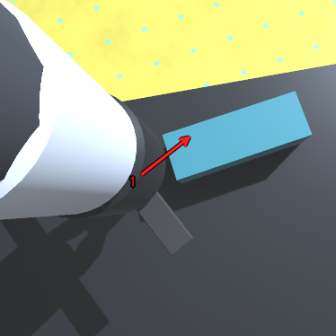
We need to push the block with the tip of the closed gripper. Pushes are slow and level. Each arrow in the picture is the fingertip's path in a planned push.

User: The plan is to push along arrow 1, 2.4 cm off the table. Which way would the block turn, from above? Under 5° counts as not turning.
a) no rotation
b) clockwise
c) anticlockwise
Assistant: b
